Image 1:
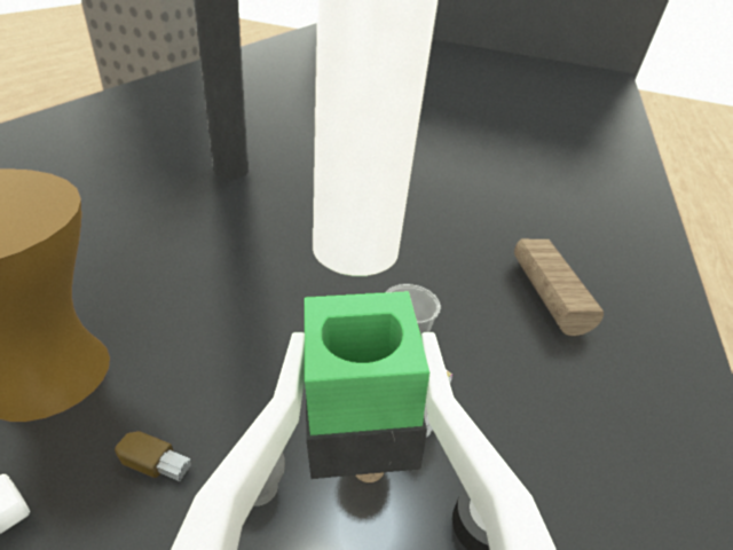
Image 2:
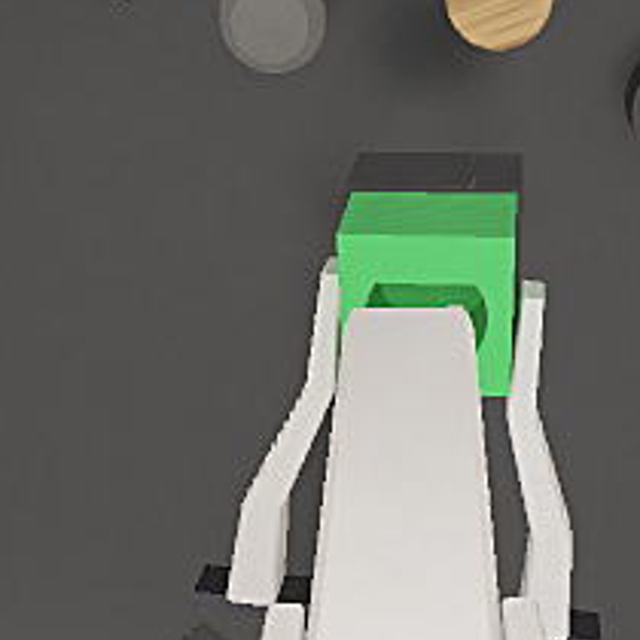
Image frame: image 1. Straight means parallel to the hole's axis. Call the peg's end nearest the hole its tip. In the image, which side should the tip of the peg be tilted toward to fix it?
Right

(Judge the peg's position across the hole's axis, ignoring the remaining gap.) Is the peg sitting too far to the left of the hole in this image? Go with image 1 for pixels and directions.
Yes

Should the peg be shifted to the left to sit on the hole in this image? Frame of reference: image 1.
No

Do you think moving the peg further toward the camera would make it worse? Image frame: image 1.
No

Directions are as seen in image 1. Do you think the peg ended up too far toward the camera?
No
